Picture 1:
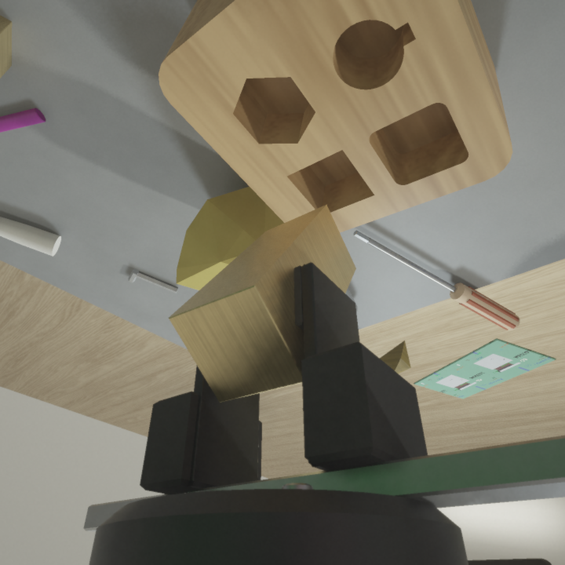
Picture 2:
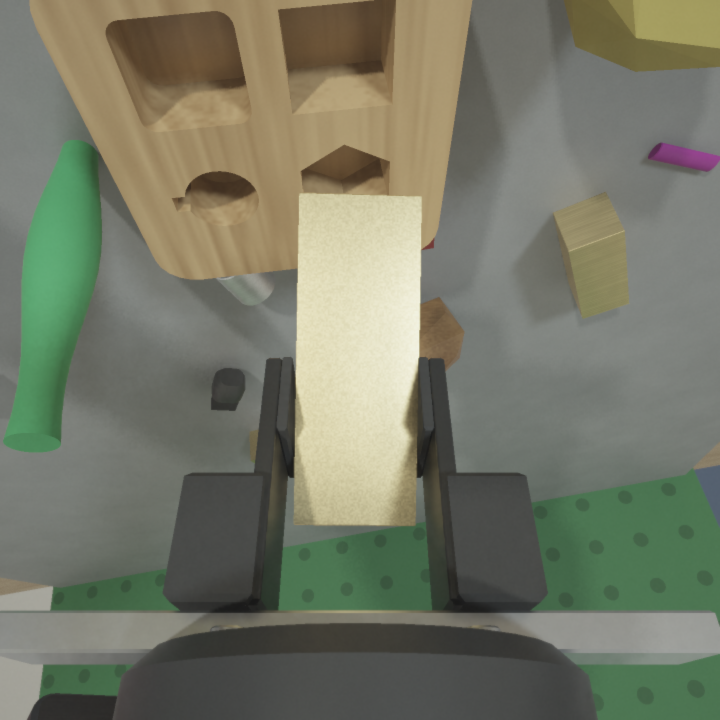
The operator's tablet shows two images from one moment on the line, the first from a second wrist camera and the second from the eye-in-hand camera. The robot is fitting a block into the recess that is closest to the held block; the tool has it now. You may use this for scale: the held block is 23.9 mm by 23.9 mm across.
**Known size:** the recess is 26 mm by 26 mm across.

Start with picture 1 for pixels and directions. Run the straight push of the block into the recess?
Not yet. Tilt the block's tail end 11° to the right and 29° away from the viewer, pivoting on its tip. Move the block 4.3 mm to the right and 7.2 mm away from the viewer. Then push it straight in.
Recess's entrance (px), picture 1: x=330, y=185
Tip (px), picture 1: x=310, y=249
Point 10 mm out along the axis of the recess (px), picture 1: x=328, y=203
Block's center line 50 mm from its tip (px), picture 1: x=259, y=317
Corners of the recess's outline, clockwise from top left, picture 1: x=286, y=176, x=342, y=149, x=374, y=195, x=321, y=216
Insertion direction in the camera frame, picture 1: [0.15, -0.82, 0.55]
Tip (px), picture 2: x=358, y=210
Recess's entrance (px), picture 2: x=340, y=61
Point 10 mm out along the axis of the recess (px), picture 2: x=345, y=87
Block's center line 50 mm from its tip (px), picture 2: x=354, y=441
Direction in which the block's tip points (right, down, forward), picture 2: [0.02, -1.00, -0.01]
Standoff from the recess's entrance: 40.3 mm
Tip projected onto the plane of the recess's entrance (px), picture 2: x=337, y=93
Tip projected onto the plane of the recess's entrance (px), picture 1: x=322, y=170
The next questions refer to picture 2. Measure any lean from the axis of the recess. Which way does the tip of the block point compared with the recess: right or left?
Right
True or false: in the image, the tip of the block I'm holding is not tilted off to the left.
True
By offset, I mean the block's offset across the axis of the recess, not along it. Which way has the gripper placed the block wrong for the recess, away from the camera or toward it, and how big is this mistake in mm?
Away from the camera, 8.1 mm.
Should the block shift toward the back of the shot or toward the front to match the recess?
Toward the front
